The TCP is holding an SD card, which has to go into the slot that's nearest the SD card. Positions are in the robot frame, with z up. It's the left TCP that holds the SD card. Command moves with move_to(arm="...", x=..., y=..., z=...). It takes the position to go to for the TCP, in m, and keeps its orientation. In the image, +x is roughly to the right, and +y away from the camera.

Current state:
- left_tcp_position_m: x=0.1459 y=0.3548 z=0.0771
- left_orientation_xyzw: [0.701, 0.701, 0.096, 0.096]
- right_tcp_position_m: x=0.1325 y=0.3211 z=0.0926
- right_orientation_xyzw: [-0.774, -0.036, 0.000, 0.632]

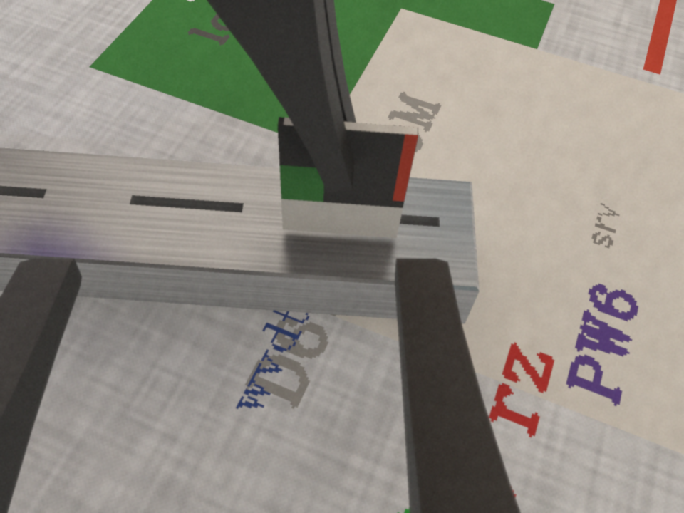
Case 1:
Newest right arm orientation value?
[-0.774, -0.036, 0.000, 0.632]
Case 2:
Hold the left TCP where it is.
move_to(arm="left", x=0.1459, y=0.3548, z=0.0771)
